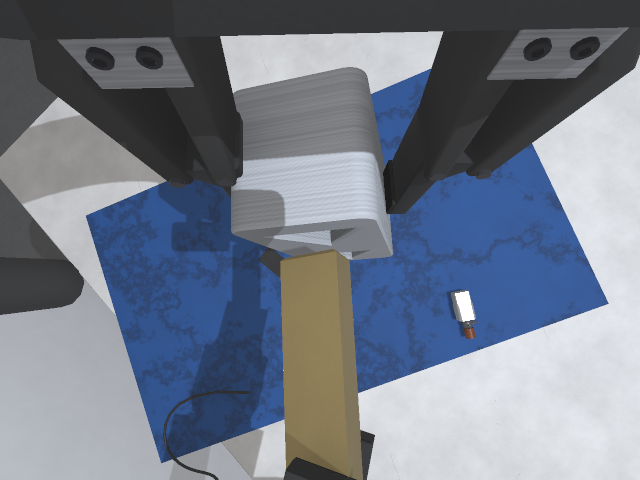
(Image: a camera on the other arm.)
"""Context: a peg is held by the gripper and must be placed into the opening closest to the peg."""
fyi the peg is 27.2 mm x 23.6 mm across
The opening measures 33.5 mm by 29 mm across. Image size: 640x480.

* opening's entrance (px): (319, 237)
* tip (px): (321, 254)
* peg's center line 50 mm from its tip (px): (329, 404)
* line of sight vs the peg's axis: 82 degrees
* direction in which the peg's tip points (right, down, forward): [-0.05, -0.98, 0.18]
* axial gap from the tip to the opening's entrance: 7 mm
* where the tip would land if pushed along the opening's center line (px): (320, 235)
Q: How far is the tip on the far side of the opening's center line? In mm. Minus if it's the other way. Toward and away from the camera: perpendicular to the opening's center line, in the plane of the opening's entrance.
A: -4
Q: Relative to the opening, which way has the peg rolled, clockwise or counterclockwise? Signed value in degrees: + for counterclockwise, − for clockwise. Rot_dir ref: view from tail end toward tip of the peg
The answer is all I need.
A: 29
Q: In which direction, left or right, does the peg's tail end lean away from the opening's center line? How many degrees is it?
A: 0 degrees
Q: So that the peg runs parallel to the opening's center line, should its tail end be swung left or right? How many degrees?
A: 0 degrees
